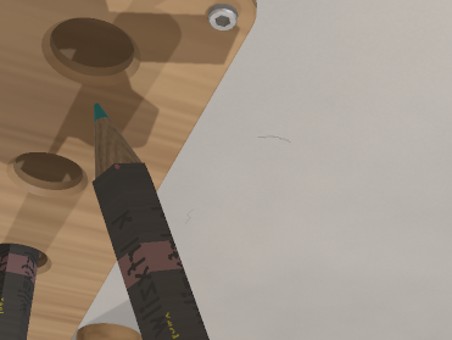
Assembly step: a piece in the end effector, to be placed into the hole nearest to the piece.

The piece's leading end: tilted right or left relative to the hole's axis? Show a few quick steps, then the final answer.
Leading end at (96, 105)
30 mm back along its center line: (147, 253)
If it were straight, that would be at (76, 262)
The difference has a component of 68.9 px right
At about 6.66 px/mm, that's 68.9 / 6.66 = 10.3 mm
Its back end leans asin(10.3 / 30) = 20° that way, so its leading end points left
=> Left

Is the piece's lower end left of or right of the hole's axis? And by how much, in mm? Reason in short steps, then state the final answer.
Leading end at (96, 105), hole at (91, 53)
Gap along the axis ≈ 9.5 mm
Pushed straight in, it lands at (102, 61)
Its miss has a component of 11.7 px right
Scale that way ≈ 5.99 px/mm
Offset = 11.7 / 5.99 = 2.0 mm
=> Right, 2.0 mm

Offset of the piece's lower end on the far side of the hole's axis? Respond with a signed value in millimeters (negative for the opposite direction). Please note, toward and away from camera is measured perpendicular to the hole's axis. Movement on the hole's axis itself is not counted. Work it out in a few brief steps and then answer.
Leading end at (96, 105), hole at (91, 53)
Gap along the axis ≈ 9.5 mm
Pushed straight in, it lands at (102, 61)
Its miss has a component of 5.8 px away from the camera
Scale that way ≈ 3.95 px/mm
Offset = 5.8 / 3.95 = 1.5 mm
=> 1.5

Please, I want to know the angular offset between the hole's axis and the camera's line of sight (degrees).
49°

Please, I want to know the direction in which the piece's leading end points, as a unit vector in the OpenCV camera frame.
[-0.33, -0.85, 0.41]
